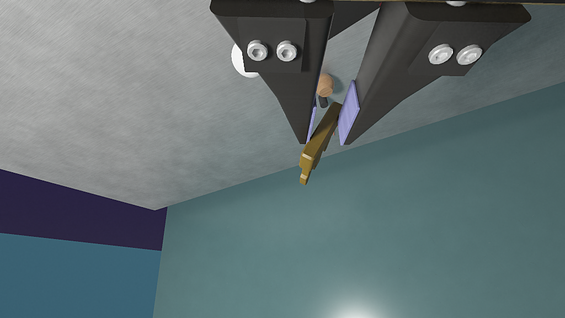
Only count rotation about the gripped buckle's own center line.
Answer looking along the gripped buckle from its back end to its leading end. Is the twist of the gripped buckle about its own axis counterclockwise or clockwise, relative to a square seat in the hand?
Clockwise

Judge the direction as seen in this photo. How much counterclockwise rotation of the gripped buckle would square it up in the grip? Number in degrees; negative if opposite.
+29.7
